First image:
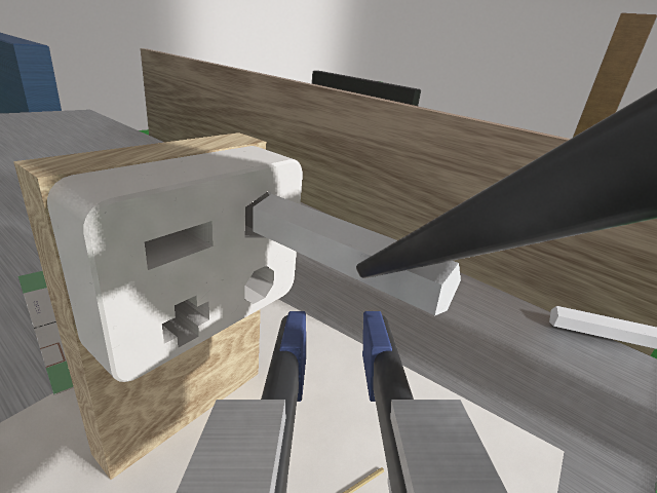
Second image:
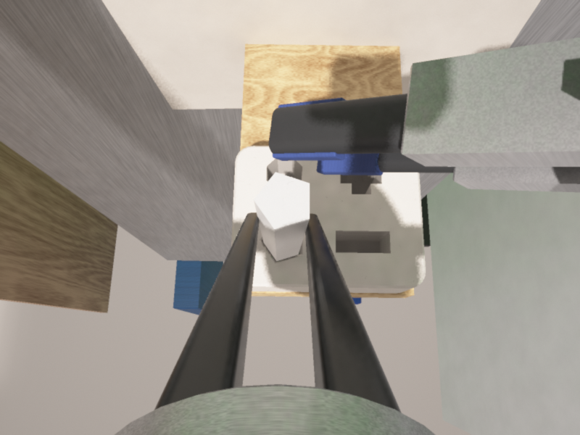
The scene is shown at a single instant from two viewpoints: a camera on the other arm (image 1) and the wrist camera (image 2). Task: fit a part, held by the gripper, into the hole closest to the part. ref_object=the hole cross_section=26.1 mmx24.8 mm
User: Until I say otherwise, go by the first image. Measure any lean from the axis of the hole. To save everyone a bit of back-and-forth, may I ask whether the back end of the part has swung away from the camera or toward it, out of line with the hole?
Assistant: Toward
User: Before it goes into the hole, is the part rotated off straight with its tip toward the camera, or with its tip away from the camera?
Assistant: It's rotated with its tip away from the camera.
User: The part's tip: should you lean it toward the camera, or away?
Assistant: toward
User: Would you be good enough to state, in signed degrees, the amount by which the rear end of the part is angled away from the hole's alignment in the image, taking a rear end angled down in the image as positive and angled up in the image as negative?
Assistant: -1.7°
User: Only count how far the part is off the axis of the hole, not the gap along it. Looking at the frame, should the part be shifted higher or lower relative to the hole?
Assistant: Lower
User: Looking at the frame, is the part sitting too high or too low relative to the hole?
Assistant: Too high
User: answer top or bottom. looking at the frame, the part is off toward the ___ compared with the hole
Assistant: top
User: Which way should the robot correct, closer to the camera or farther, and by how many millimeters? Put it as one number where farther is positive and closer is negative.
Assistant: +1.0 mm
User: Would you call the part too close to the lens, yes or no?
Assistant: Yes
